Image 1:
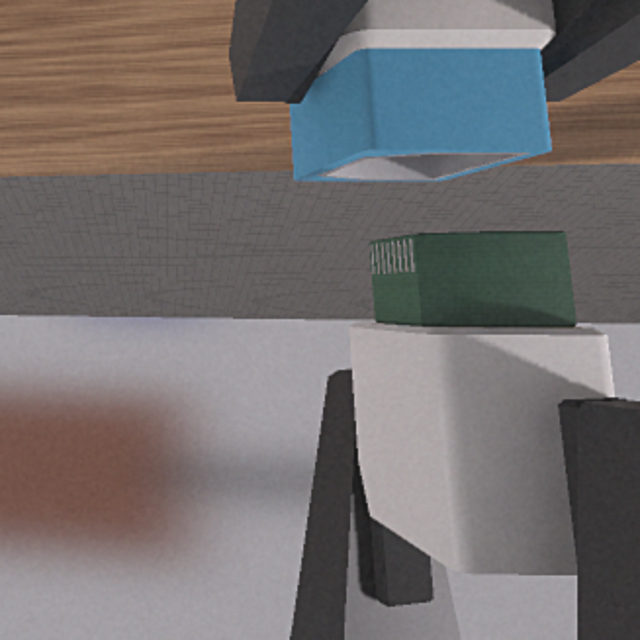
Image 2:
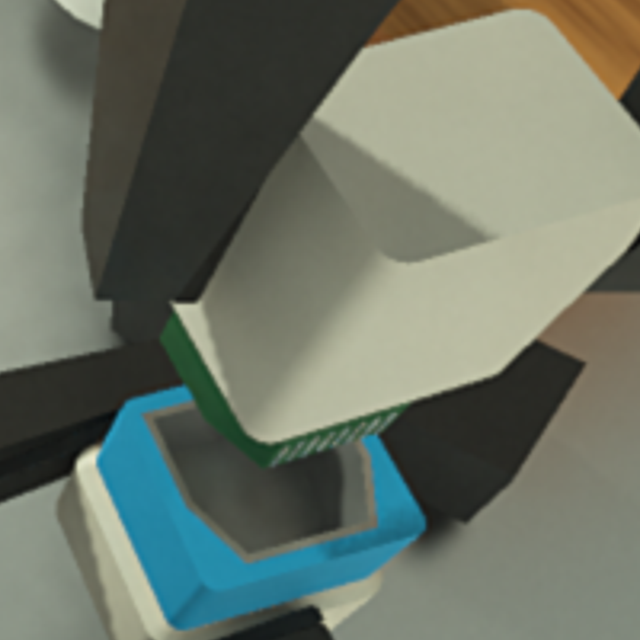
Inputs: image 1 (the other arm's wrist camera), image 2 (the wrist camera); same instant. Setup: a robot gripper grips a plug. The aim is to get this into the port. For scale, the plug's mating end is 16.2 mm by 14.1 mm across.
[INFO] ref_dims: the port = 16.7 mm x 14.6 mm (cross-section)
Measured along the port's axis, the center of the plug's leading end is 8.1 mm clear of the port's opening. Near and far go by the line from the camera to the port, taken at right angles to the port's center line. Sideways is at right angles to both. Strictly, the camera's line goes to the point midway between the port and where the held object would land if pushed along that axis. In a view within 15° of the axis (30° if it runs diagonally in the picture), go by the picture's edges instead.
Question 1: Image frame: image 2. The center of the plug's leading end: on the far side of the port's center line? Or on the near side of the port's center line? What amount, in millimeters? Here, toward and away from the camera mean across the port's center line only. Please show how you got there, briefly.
Image 2: tip at (280, 381), port at (270, 465)
Image 1: tip at (453, 237), port at (408, 167)
Let g be the gap along the axis, d the offset away from image 2's camera, and s the offset to the right in image 2
s ≈ -3.7 mm
In image 2 it looks 6.2 mm out along the axis: 0.55 g + 0.83 d + 0.02 s = 6.2
In image 1 it looks 8.3 mm out along the axis: 0.99 g + 0.15 d + 0.01 s = 8.3
Solving: g = 8.1 mm, d = 2.2 mm
Answer: 2.2 mm to the far side

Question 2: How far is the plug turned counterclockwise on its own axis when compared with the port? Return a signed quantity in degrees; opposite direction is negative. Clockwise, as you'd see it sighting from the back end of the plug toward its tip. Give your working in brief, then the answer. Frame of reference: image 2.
Across its tip, its midline runs from (241, 315) to (321, 451)
Matched to the port, that would run from (244, 314) to (318, 452)
So it's rolled about 2° counterclockwise
Answer: 2

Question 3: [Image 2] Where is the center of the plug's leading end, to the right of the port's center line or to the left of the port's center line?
Left

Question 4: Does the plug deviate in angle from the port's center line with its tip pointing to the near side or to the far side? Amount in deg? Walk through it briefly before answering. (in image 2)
If it were straight, the plug would be seen about 37° from end-on
It's seen about 37° from end-on
Its back end leans 37 - 37 = 0°
Answer: 0°
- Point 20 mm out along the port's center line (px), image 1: (423, 345)
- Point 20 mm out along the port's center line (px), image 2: (366, 350)
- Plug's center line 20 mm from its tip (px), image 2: (383, 242)
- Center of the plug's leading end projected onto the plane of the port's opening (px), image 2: (247, 425)
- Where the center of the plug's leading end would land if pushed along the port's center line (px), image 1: (446, 166)
